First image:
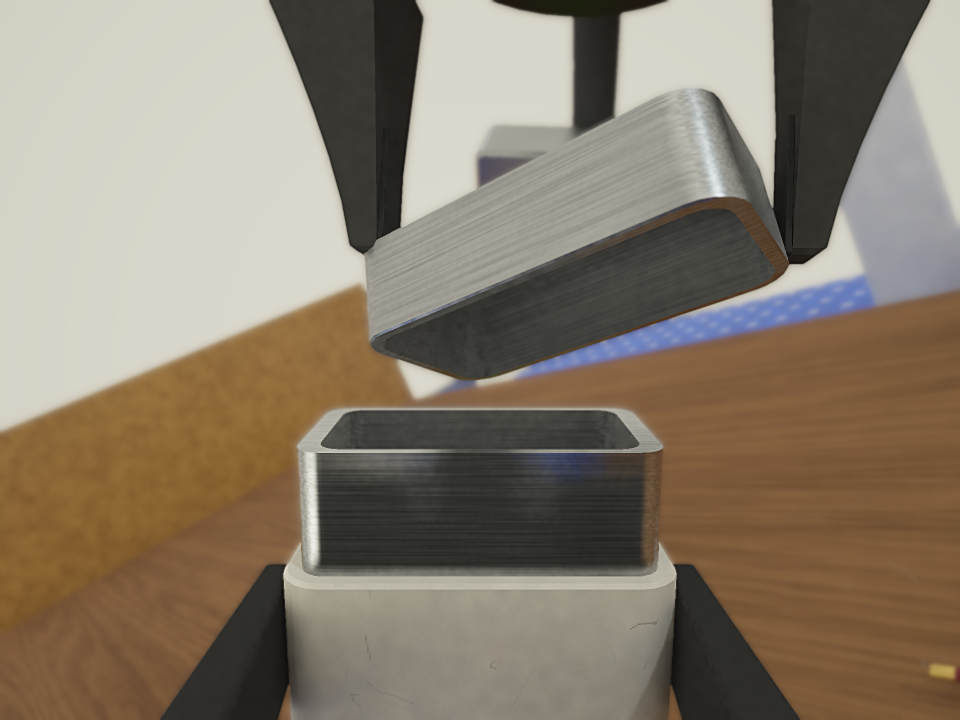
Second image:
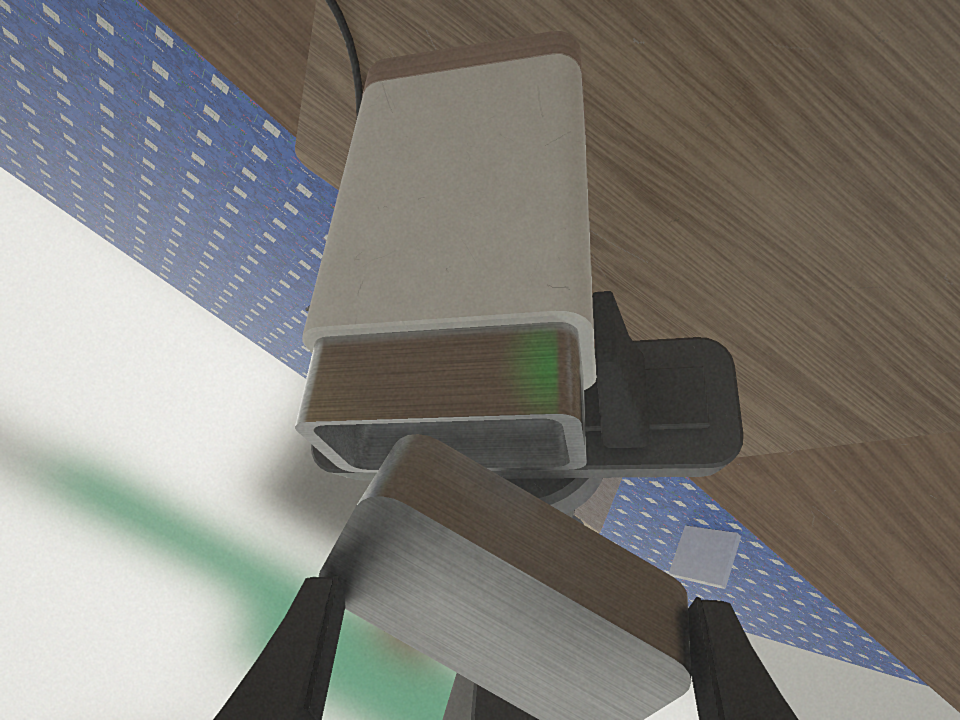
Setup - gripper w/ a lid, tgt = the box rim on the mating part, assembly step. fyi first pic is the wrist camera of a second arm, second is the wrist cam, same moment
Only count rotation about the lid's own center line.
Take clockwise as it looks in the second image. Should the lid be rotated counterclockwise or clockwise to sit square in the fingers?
Counterclockwise
